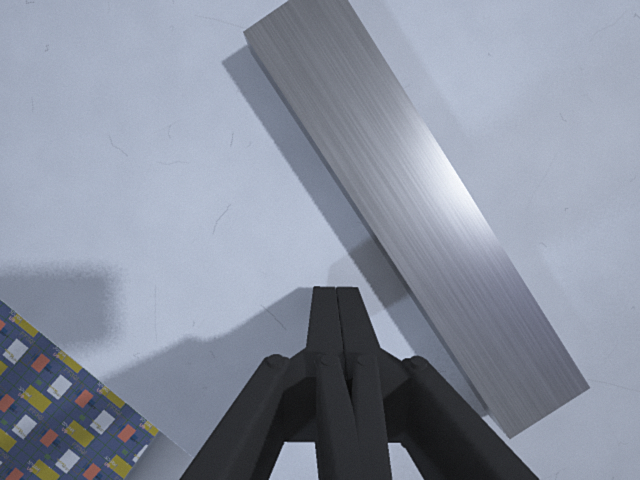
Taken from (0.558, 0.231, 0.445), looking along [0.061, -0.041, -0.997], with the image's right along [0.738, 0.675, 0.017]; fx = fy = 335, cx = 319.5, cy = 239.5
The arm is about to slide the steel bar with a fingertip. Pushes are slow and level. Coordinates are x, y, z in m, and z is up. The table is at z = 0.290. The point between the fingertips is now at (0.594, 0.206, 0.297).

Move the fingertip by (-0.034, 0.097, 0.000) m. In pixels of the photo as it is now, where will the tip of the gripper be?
(428, 93)

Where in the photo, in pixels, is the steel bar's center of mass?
(417, 218)

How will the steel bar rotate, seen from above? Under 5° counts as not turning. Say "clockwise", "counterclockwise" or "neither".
clockwise
